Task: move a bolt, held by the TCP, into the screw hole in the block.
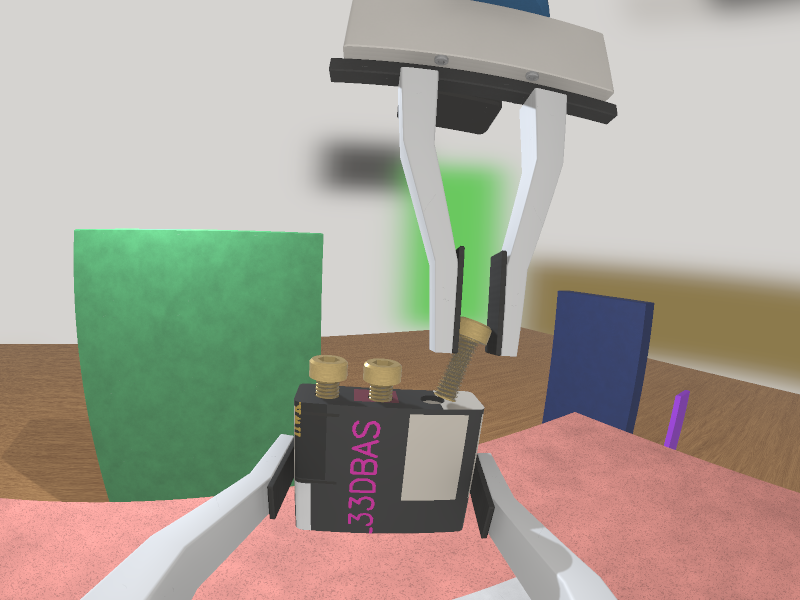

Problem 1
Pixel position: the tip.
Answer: (444, 397)
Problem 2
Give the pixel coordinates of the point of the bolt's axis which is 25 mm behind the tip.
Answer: (473, 327)
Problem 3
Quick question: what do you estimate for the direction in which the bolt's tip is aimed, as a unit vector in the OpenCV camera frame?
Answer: [-0.38, 0.92, -0.12]
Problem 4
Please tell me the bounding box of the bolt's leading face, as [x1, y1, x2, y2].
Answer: [433, 393, 455, 402]
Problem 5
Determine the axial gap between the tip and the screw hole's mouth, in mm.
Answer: 2.2 mm
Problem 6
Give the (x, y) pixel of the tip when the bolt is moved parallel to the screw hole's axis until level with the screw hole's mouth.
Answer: (443, 404)
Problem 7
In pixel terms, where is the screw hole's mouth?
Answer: (432, 399)
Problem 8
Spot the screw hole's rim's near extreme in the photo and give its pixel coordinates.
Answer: (431, 403)
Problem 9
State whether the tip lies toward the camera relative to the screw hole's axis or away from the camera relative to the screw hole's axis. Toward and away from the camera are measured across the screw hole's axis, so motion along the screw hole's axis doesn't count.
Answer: Toward
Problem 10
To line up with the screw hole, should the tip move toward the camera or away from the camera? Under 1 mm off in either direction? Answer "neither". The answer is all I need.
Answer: Away
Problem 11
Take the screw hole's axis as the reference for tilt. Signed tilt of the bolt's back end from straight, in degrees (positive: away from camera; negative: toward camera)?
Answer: +14°
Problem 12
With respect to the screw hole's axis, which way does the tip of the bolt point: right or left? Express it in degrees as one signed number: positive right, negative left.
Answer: -16
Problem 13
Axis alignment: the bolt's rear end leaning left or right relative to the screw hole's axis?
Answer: Right
